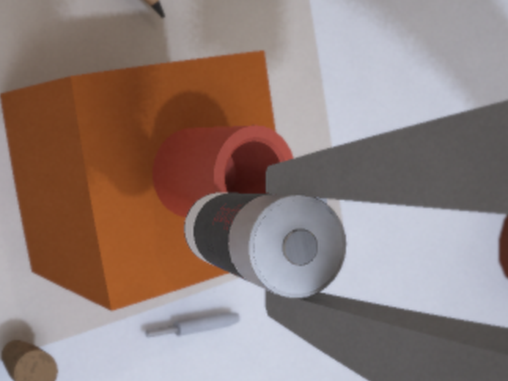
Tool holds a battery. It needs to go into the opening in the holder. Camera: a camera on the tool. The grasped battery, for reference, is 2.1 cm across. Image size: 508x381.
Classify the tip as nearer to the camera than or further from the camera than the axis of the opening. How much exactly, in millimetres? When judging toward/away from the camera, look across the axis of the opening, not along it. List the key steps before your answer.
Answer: Tip at x=219, y=228, opening at x=256, y=176
Gap along the axis ≈ 11.9 mm
Pushed straight in, it lands at x=197, y=224
Its miss has a component of 53.4 px nearer to the camera
Scale that way ≈ 2.61 px/mm
Offset = 53.4 / 2.61 = 20.5 mm
Answer: 20.5 mm nearer

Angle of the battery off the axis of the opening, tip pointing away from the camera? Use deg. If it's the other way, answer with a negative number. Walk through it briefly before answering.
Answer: If it were straight, the battery would be seen about 34° from end-on
It's seen about 14° from end-on
Its tail end leans 34 - 14 = 20° nearer to the camera, so its tip points further from the camera
Answer: 20
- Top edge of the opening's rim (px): x=260, y=141
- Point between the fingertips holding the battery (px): x=275, y=239
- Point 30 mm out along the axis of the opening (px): x=317, y=180
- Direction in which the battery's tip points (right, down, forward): [-0.27, 0.06, 0.96]
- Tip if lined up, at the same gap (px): x=279, y=178
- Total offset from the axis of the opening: 26.7 mm
